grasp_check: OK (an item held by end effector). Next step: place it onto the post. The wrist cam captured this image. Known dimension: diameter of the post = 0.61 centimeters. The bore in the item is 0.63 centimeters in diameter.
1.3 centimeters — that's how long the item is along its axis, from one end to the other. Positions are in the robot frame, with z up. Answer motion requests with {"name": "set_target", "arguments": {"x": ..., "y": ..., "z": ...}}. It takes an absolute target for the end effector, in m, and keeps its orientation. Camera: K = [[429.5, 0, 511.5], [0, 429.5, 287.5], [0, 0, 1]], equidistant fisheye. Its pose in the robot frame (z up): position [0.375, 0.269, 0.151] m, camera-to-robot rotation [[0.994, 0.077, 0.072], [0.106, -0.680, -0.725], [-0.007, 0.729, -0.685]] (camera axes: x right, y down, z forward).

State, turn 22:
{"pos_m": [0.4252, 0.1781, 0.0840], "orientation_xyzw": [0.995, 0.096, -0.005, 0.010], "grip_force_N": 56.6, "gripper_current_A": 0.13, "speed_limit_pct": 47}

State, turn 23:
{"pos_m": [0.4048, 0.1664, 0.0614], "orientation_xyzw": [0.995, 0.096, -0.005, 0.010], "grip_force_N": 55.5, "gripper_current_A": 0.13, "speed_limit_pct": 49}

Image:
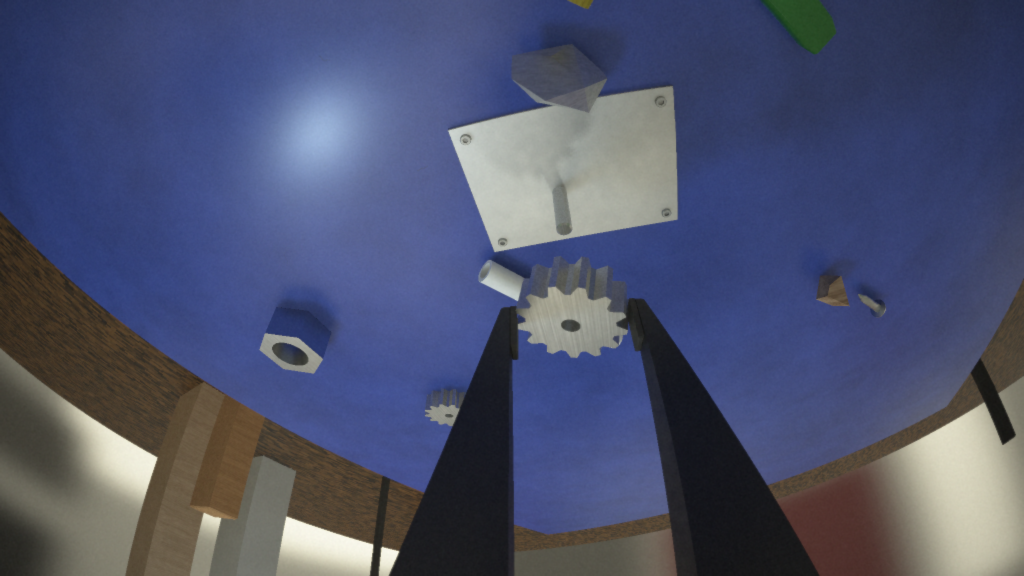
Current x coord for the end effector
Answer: 0.4048 m

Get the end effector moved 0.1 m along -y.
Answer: {"name": "set_target", "arguments": {"x": 0.4048, "y": 0.0664, "z": 0.0614}}

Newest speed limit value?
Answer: 49%

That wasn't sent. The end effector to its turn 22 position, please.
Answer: {"name": "set_target", "arguments": {"x": 0.4252, "y": 0.1781, "z": 0.0840}}
